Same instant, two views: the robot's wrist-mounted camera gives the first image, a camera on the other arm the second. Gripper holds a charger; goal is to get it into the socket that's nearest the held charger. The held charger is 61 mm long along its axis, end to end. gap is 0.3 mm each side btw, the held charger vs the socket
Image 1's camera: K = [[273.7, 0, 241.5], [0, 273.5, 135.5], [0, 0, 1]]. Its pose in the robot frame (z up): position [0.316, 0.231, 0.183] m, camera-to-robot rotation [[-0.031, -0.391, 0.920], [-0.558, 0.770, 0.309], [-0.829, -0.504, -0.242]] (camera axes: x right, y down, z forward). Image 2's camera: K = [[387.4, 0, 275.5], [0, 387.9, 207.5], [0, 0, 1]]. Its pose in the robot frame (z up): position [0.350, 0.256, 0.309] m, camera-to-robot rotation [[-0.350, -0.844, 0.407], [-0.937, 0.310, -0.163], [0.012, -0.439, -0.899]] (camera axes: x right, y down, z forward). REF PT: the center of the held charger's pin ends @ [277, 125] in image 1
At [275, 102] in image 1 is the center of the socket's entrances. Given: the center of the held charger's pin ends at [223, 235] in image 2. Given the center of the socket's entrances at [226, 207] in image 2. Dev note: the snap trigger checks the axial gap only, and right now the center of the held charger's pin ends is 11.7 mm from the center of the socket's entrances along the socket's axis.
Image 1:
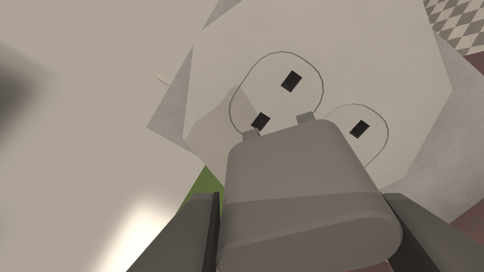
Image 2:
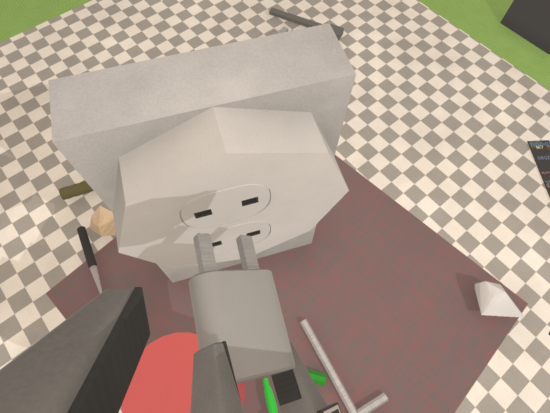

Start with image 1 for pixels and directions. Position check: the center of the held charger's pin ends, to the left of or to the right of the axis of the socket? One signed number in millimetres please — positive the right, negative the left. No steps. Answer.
-1.9
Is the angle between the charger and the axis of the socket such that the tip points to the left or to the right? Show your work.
Tip at [277, 125]
50 mm back along its center line: [297, 217]
If it were straight, that would be at [301, 210]
The difference has a component of 5.7 px to the left
At about 4.2 px/mm, that's 5.7 / 4.2 = 1.4 mm
Its rear end leans asin(1.4 / 50) = 2° that way, so its tip points to the right
Answer: right
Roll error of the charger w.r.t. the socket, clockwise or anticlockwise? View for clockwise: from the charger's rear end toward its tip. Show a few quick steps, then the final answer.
Across its tip, its midline runs from [244, 135] to [312, 114]
Matched to the socket, that would run from [257, 150] to [300, 98]
So it's rolled about 36° clockwise
Answer: clockwise
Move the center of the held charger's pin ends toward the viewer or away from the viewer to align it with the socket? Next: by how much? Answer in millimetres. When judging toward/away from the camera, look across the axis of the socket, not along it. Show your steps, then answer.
Image 1: tip at [277, 125], socket at [275, 102]
Image 2: tip at [223, 235], socket at [226, 207]
Let g be the gap along the axis, d the offset away from image 1's camera, and s the offset to the right in image 1
s ≈ -1.9 mm
In image 1 it looks 9.1 mm out along the axis: 0.34 g + 0.94 d + 0.02 s = 9.1
In image 2 it looks 11.9 mm out along the axis: 0.89 g + 0.35 d + 0.28 s = 11.9
Solving: g = 11.8 mm, d = 5.4 mm
Answer: toward, 5.4 mm
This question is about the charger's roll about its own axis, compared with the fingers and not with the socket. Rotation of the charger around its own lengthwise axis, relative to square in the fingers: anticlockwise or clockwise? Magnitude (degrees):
anticlockwise, 20°
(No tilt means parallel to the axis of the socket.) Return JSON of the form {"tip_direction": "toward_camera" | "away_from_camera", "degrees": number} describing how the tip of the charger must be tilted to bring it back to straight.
{"tip_direction": "away_from_camera", "degrees": 2}
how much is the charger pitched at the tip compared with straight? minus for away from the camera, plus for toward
+2°
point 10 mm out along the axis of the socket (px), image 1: [278, 110]
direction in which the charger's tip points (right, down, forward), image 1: [0.02, -0.48, 0.88]
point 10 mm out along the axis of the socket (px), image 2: [232, 226]
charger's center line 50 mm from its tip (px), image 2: [247, 350]
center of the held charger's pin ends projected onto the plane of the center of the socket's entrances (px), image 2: [217, 213]
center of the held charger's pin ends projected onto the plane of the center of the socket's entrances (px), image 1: [274, 114]
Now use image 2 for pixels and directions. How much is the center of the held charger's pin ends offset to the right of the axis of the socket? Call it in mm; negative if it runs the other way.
-4.8
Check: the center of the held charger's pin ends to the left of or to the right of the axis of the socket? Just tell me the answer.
left
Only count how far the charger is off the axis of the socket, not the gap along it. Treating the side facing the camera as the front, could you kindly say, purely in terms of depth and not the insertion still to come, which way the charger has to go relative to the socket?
Toward the front
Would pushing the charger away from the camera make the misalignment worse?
Yes
